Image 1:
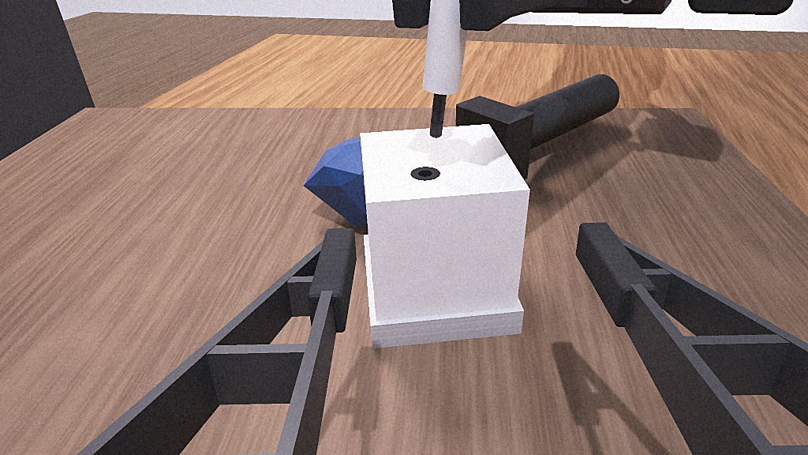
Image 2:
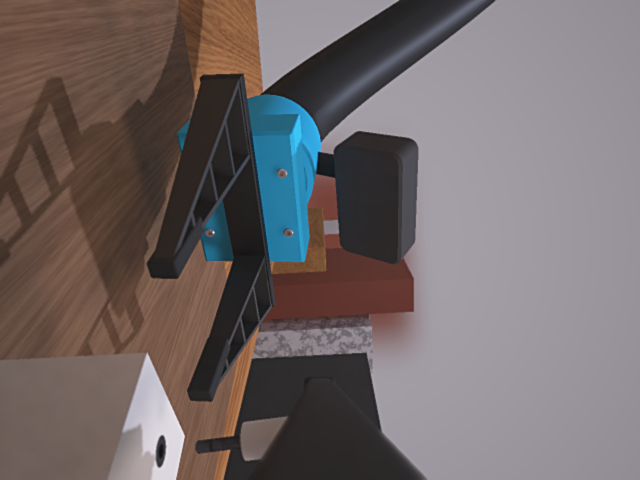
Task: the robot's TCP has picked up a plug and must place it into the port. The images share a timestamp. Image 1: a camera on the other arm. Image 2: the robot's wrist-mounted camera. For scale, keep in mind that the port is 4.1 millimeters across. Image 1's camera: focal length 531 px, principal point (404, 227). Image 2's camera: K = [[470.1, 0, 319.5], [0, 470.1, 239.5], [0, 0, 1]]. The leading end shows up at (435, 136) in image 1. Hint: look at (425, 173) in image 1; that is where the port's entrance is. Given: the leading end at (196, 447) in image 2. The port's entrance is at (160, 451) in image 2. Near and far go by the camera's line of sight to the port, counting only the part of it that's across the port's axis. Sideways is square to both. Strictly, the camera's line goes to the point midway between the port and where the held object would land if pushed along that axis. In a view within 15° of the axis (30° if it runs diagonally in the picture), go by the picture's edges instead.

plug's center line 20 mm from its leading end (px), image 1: (443, 65)
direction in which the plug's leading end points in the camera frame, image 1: [-0.07, 0.83, 0.56]
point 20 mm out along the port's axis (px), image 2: (230, 447)
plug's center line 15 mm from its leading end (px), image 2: (248, 440)
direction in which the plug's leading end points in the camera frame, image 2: [-0.99, 0.15, 0.05]
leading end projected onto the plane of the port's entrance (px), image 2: (157, 449)
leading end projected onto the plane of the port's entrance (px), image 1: (435, 171)

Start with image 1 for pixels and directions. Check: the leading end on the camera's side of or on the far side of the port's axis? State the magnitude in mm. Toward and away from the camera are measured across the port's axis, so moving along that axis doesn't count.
1 mm to the far side

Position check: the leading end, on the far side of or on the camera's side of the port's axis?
far side

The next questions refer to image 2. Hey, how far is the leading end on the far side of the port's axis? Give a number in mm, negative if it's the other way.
-3

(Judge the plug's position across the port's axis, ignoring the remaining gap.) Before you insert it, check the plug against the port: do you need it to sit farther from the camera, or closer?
Farther
